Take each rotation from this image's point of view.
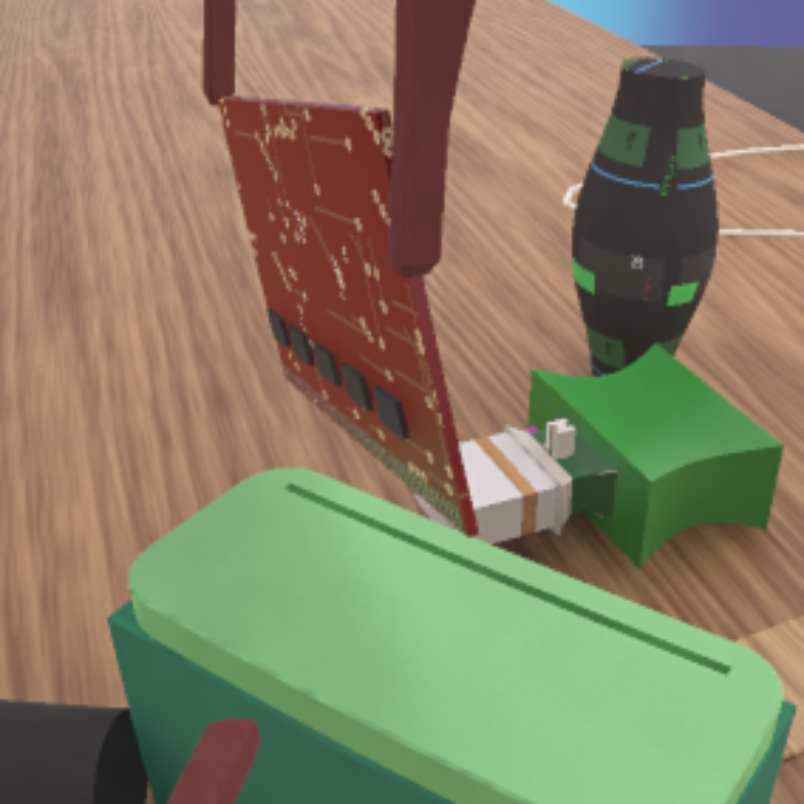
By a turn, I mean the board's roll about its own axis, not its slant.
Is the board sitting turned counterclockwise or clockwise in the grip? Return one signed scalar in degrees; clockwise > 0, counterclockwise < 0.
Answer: -1
